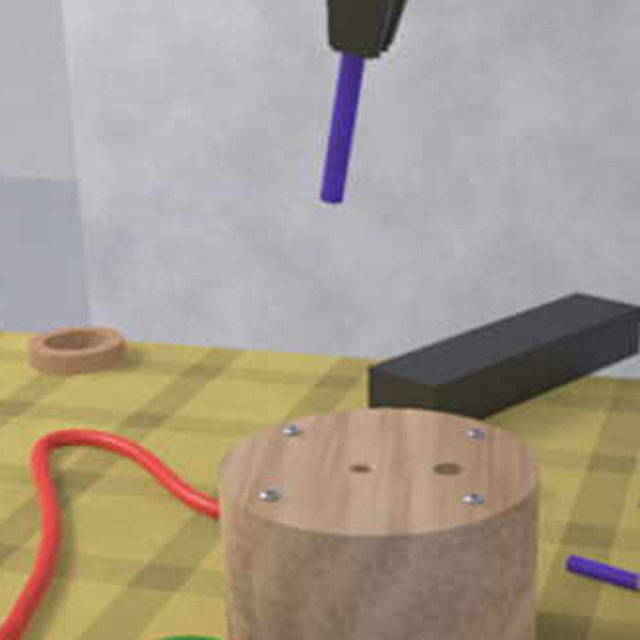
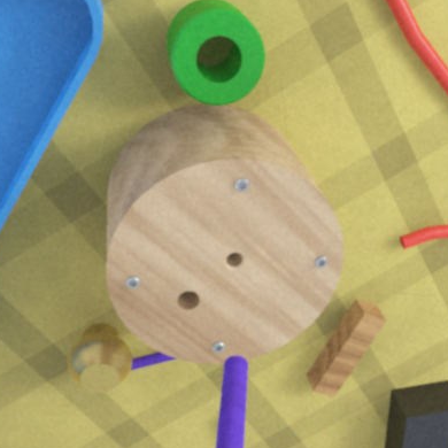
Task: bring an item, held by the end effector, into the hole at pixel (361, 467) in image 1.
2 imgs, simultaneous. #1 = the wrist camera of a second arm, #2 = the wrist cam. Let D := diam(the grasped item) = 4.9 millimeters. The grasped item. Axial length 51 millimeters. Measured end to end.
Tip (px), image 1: (331, 199)
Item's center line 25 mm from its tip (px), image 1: (349, 78)
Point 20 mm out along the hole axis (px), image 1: (360, 387)
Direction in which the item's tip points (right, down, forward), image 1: [-0.15, 0.86, 0.49]
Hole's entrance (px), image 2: (234, 260)
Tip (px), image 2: (236, 364)
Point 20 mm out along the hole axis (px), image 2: (246, 297)
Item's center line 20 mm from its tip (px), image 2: (230, 442)
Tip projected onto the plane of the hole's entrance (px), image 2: (197, 214)
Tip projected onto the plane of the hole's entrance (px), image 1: (339, 503)
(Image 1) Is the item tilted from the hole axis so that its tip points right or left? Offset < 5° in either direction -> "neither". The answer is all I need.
Left
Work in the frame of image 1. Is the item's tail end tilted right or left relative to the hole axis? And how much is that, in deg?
Right, 10°
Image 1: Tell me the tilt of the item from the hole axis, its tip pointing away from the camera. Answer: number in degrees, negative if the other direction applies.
8
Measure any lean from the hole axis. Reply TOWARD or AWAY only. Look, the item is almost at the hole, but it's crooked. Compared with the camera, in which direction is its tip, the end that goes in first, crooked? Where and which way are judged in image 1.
AWAY
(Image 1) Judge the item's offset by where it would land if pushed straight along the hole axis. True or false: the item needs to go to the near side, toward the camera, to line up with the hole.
False
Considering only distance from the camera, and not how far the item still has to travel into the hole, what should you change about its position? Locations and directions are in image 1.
Move it farther from the camera
